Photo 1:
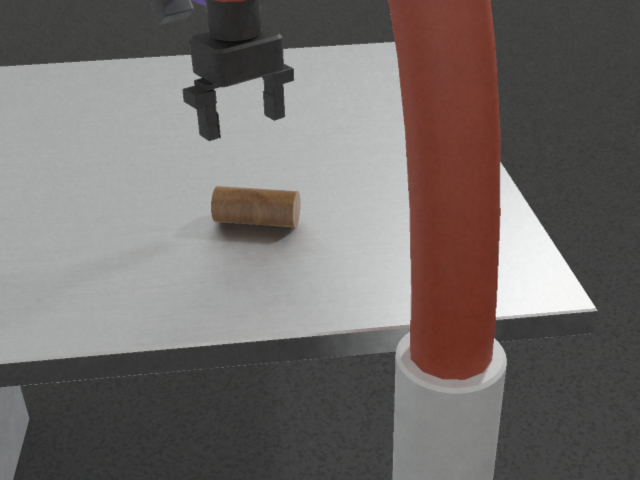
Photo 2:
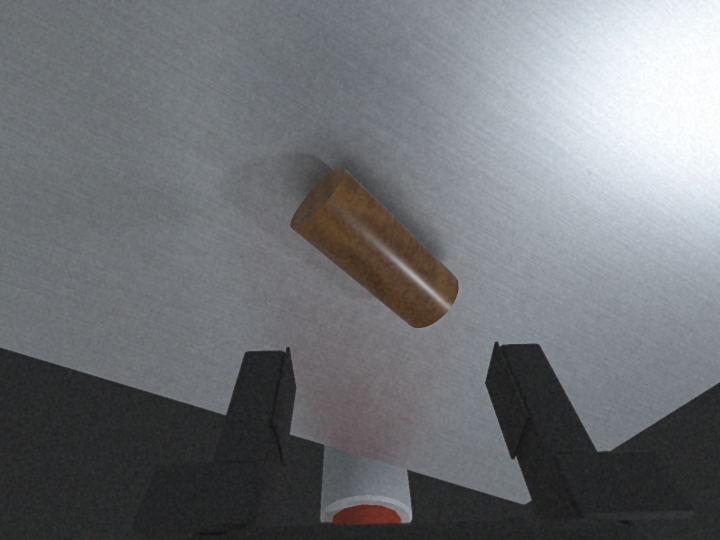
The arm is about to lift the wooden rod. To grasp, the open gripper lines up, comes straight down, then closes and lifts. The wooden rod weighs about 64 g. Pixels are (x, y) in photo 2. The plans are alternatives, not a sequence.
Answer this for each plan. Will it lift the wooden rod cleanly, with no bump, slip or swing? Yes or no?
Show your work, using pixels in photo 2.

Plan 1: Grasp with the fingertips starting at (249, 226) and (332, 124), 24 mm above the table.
Way in: clear.
Between the pads: nothing. They close 5 mm to the side of it.
Answer: No

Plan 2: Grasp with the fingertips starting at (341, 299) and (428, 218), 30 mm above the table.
Way in: clear.
The fingers overlap it by 9 mm from their tips.
They meet a corner or a slope.
That's too steep for friction to hold.
Answer: No

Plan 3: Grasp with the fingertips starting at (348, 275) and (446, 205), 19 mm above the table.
Way in: clear.
The fingers overlap it by 21 mm from their tips.
Width at the pads: 39 mm
Once gripped, the pads press on it head-on.
Weight: about 64 g
Center of mass: (378, 252), 1 mm horizontally from the middle of where it's gripped
The pads can hold that.
Answer: Yes

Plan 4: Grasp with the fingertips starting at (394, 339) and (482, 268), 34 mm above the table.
Way in: clear.
The fingers overlap it by 5 mm from their tips.
They meet a corner or a slope.
That's too steep for friction to hold.
Answer: No

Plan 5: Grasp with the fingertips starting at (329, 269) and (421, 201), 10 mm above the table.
Way in: clear.
The fingers overlap it by 29 mm from their tips.
Width at the pads: 39 mm
Once gripped, the pads press on it head-on.
Weight: about 64 g
Center of mass: (378, 252), 5 mm horizontally from the middle of where it's gripped
The pads can hold that.
Answer: Yes
